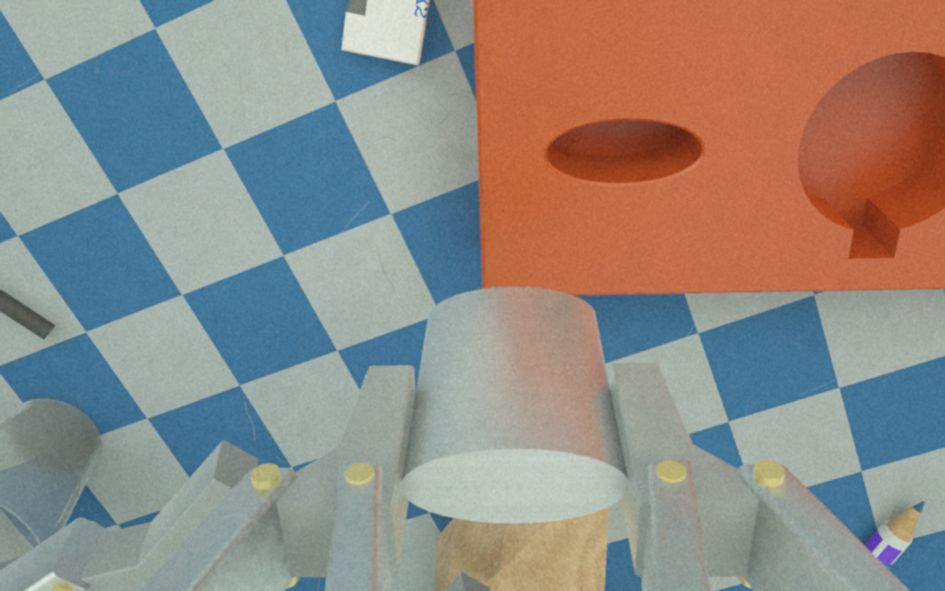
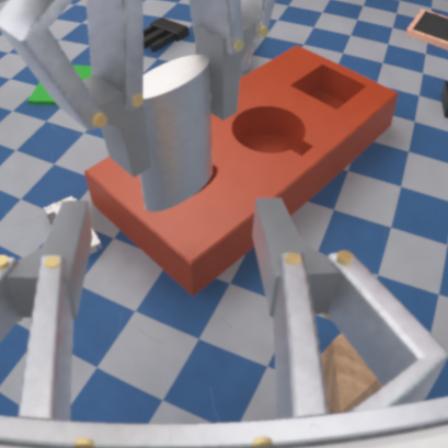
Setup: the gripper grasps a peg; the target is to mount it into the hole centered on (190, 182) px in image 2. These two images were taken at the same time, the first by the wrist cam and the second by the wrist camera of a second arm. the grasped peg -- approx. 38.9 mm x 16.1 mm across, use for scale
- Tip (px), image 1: (511, 317)
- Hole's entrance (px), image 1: (624, 153)
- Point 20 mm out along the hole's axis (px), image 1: (635, 179)
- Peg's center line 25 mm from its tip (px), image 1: (512, 376)
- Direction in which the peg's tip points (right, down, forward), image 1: [0.03, -0.46, 0.89]
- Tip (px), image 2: (179, 187)
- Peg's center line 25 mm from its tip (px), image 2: (175, 145)
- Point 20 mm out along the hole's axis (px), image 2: (188, 155)
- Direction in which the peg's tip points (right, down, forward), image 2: [0.10, 0.74, 0.67]
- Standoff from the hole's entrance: 37 mm
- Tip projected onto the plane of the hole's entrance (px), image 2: (183, 238)
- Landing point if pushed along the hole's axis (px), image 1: (510, 252)
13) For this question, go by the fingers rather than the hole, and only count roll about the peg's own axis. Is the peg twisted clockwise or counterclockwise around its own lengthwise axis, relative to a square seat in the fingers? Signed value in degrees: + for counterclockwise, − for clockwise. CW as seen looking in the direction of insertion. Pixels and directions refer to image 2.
0
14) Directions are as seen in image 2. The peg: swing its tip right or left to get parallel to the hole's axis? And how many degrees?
0°
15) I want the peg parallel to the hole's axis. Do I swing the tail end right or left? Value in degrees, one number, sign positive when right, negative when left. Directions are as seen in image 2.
0
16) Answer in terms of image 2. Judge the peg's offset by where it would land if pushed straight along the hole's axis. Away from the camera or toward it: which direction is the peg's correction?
Away from the camera.
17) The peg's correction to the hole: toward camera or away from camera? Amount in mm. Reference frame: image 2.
Away from camera, 40 mm.
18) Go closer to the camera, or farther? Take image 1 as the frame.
Closer.
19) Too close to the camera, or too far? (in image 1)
Too far.
